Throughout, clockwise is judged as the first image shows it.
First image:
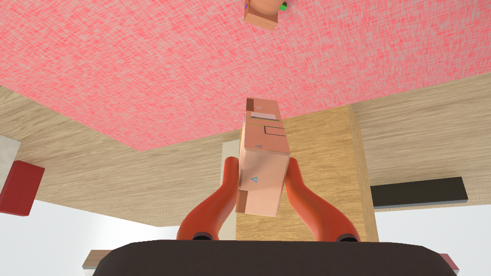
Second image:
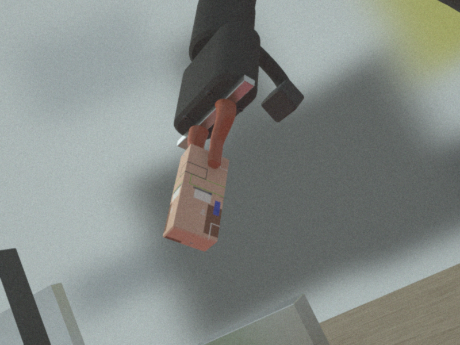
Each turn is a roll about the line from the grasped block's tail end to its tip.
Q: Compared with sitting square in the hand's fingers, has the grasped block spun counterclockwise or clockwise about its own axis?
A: Clockwise
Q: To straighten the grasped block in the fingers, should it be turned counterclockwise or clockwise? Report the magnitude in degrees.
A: 6.0 deg counterclockwise
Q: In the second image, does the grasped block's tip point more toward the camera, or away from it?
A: Toward
